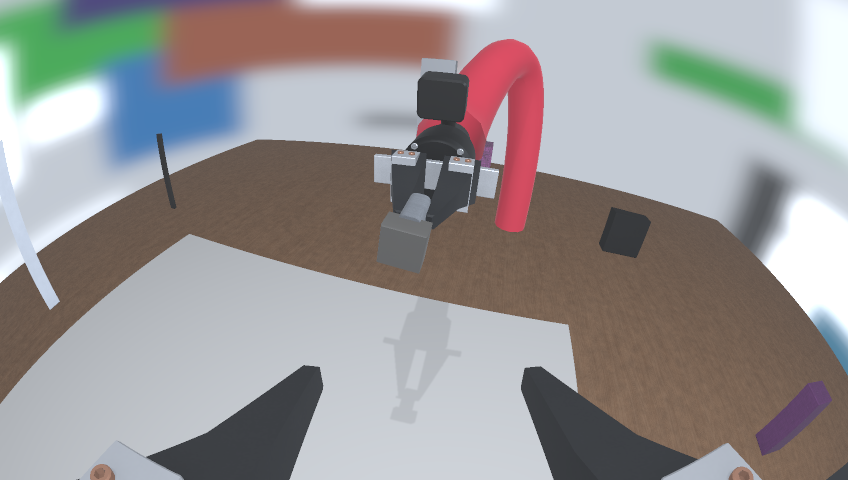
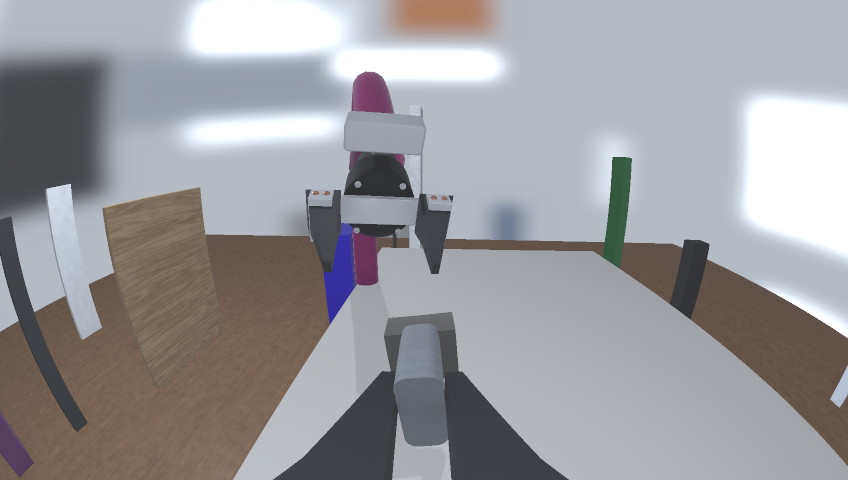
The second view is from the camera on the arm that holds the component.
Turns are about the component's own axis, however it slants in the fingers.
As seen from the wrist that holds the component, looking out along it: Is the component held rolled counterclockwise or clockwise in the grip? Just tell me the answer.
counterclockwise
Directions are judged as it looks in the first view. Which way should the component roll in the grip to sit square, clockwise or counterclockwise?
counterclockwise
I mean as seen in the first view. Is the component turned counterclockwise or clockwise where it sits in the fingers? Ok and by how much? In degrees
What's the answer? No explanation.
7° clockwise
